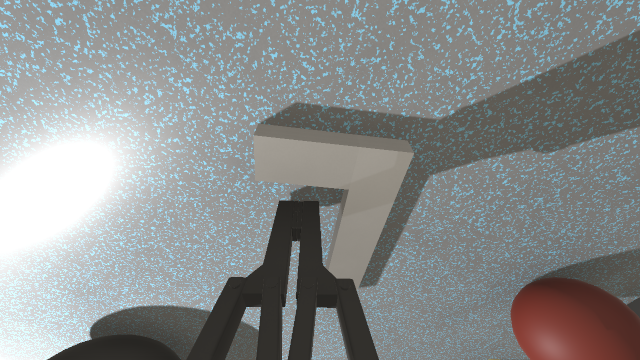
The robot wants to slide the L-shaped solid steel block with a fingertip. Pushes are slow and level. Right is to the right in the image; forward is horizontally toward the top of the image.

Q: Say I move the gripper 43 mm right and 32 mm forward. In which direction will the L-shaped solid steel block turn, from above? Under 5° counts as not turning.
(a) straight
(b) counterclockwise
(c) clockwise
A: c

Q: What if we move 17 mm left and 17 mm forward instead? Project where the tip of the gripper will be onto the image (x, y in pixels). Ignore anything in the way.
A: (266, 185)

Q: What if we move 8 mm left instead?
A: (286, 207)
